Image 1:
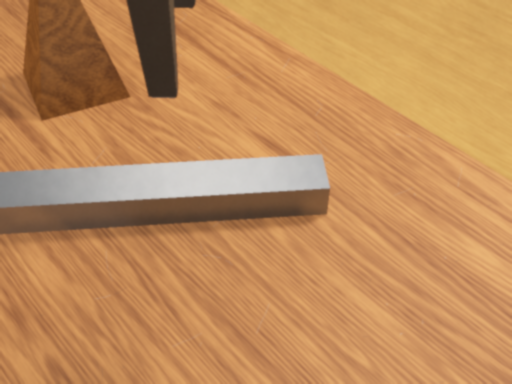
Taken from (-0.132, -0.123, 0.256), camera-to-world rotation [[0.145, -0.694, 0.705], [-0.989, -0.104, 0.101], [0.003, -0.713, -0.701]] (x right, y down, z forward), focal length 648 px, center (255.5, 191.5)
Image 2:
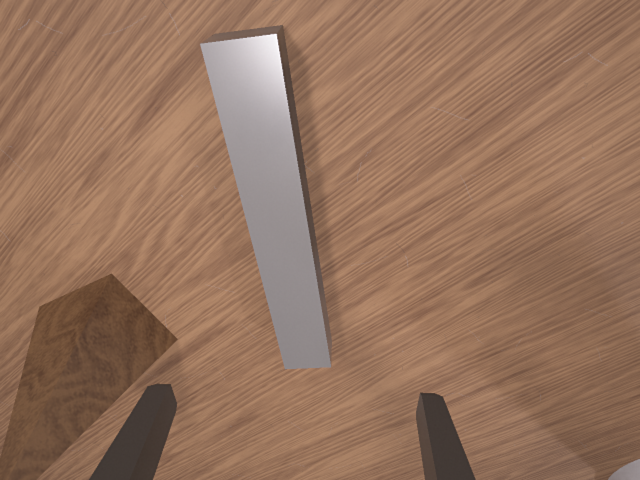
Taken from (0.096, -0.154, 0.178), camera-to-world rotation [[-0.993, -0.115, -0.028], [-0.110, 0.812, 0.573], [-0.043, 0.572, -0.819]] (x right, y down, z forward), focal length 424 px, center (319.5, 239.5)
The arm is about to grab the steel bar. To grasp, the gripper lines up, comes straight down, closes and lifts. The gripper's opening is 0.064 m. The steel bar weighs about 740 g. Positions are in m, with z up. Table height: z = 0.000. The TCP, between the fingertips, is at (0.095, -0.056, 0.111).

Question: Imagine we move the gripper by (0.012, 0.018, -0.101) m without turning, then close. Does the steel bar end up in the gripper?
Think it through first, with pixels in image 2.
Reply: Open fingertips: (220, 231) and (353, 233)
Their height above the table: 0.010 m
Way in: clear.
The fingers overlap it by 0.010 m from their tips.
Width at the pads: 0.028 m
Once gripped, the pads press on it about 5° from head-on.
Weight: about 740 g
Center of mass: (284, 233), 0.001 m horizontally from the middle of where it's gripped
The pads can hold that.
Answer: Yes.

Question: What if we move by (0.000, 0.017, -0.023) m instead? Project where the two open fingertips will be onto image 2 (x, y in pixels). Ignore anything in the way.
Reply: (200, 364) and (395, 370)

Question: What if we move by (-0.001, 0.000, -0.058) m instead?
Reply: (227, 259) and (397, 263)
